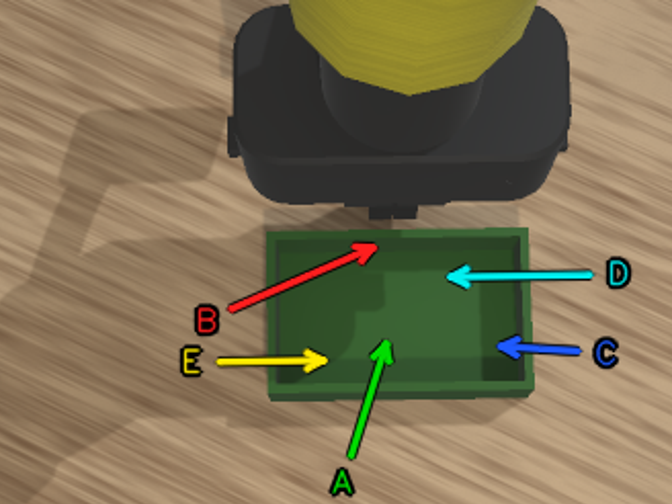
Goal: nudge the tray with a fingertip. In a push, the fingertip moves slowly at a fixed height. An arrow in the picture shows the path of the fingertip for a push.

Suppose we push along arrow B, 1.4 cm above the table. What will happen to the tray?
It slides, and turns clockwise by about 25° (seen from above).

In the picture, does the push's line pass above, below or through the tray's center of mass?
Above it

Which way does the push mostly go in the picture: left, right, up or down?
right
